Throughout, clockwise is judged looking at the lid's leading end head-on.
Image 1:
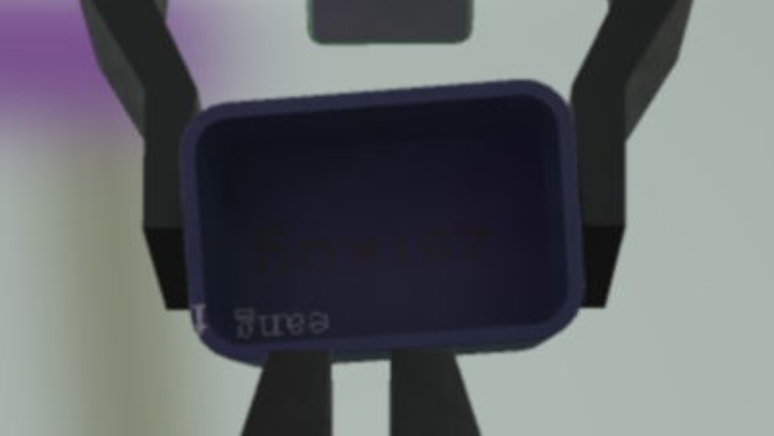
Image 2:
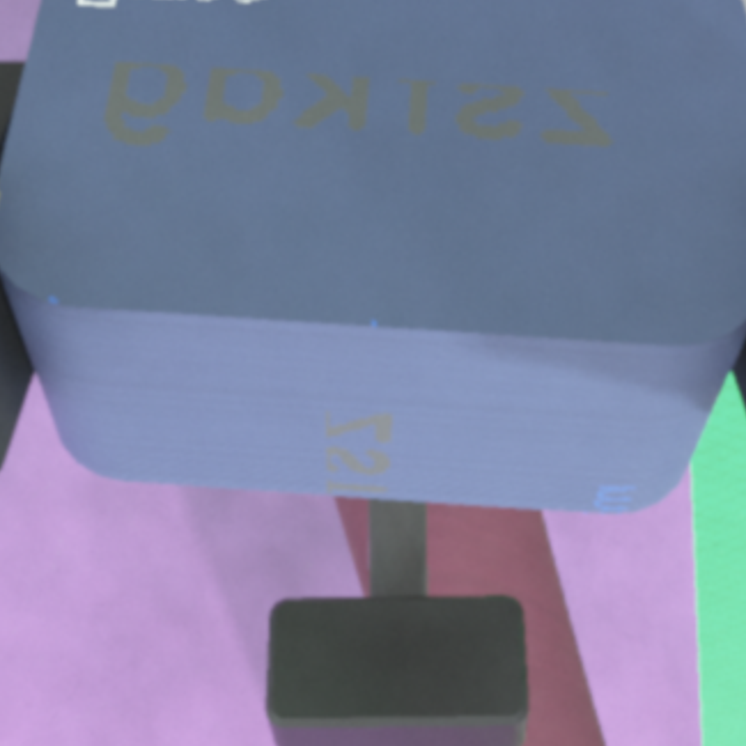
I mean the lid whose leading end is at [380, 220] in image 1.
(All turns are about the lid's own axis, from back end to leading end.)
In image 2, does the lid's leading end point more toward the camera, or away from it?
Away

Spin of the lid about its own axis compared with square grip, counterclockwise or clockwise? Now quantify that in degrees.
Counterclockwise, 3.7°

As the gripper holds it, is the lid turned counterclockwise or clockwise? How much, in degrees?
Counterclockwise, 3.7°
